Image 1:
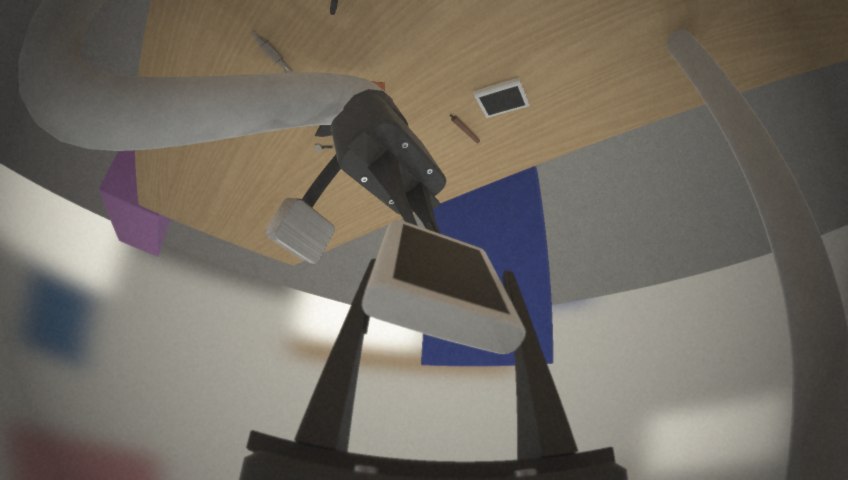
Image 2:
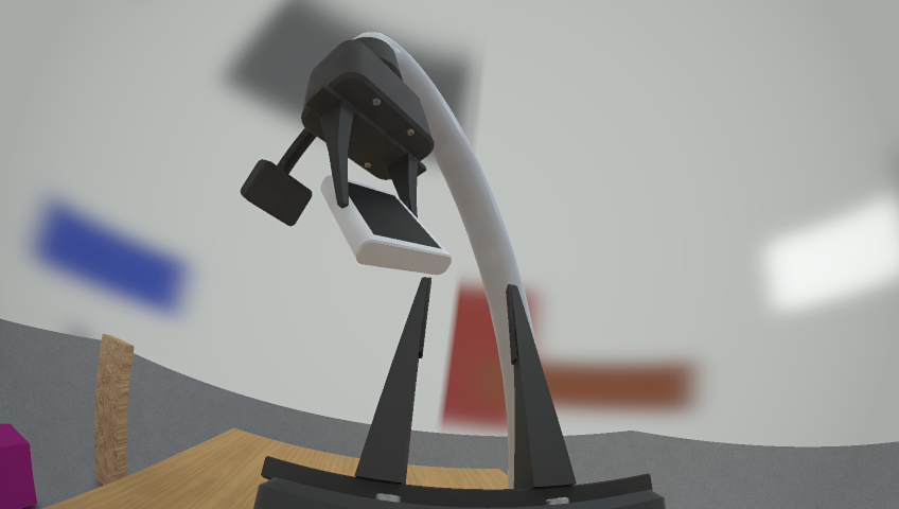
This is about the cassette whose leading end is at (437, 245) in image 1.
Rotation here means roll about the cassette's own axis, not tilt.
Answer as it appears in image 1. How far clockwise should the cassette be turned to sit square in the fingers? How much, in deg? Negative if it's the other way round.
-15

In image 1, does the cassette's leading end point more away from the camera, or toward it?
away

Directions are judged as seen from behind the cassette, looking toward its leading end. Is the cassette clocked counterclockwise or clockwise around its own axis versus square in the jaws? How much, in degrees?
clockwise, 15 deg
